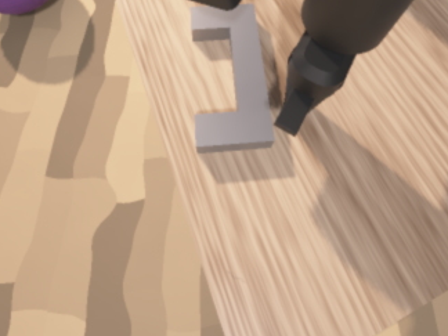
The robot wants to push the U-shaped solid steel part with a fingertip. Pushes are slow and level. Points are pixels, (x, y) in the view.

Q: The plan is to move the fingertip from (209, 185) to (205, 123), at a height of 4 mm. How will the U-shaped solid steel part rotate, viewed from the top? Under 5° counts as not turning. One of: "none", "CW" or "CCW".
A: CW
